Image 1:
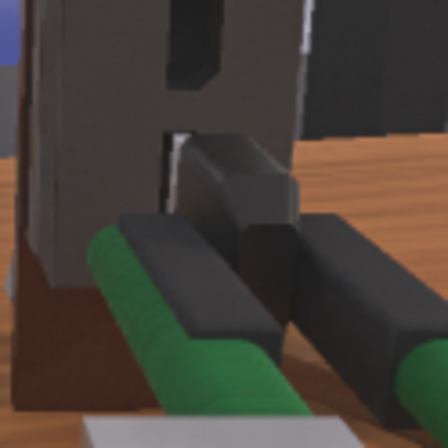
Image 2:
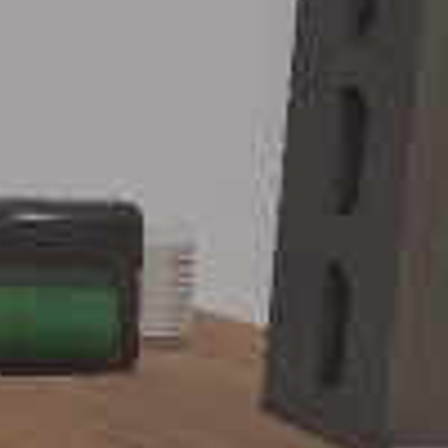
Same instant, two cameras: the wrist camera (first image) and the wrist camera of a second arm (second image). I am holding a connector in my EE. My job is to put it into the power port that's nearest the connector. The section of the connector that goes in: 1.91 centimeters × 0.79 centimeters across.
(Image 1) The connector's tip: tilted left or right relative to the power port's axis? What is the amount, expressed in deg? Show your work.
Tip at (195, 197)
30 mm back along its center line: (255, 271)
If it were straight, that would be at (255, 262)
The difference has a component of 0.1 px left
At about 7.94 px/mm, that's 0.1 / 7.94 = 0.0 mm
Its tail end leans asin(0.0 / 30) = 0° that way
Answer: 0 degrees
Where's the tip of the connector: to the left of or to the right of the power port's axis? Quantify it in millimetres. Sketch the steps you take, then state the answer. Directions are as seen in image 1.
Tip at (195, 197), power port at (185, 188)
Gap along the axis ≈ 23.0 mm
Pushed straight in, it lands at (160, 159)
Its miss has a component of 27.5 px left
Scale that way ≈ 5.98 px/mm
Offset = 27.5 / 5.98 = 4.6 mm
Answer: Left, 4.6 mm
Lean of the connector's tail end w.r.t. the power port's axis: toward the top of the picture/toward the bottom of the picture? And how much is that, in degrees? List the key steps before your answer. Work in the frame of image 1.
Tip at (195, 197)
30 mm back along its center line: (255, 271)
If it were straight, that would be at (255, 262)
The difference has a component of 8.8 px toward the bottom of the picture
At about 7.55 px/mm, that's 8.8 / 7.55 = 1.2 mm
Its tail end leans asin(1.2 / 30) = 2° that way, so its tip points toward the top of the picture
Answer: Down, 2 degrees
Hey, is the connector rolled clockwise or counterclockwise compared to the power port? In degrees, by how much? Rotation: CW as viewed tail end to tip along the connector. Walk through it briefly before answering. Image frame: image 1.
Across its tip, its midline runs from (168, 197) to (221, 197)
Matched to the power port, that would run from (168, 197) to (221, 197)
So it's rolled about 0°
Answer: 0 degrees
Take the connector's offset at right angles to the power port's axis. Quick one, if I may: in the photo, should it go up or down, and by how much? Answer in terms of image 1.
Down, 5.1 mm
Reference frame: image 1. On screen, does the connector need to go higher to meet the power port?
No
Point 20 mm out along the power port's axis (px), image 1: (218, 223)
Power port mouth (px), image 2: (332, 328)
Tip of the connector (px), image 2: (183, 286)
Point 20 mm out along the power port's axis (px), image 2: (212, 326)
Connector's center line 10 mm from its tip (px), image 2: (120, 286)
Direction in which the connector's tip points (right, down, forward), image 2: [0.89, 0.03, 0.45]
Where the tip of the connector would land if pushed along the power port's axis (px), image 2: (321, 290)
